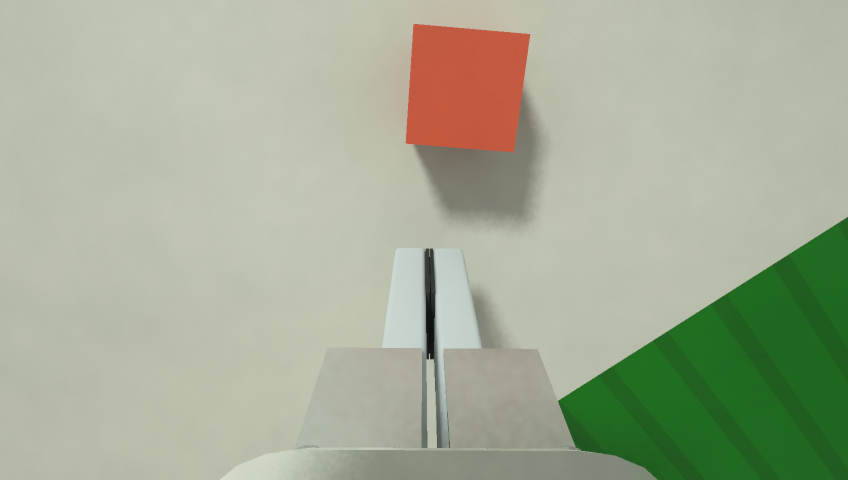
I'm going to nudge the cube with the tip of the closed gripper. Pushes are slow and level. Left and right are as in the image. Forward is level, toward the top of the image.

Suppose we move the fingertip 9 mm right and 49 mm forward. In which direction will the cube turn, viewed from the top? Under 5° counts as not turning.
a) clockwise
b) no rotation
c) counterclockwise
b
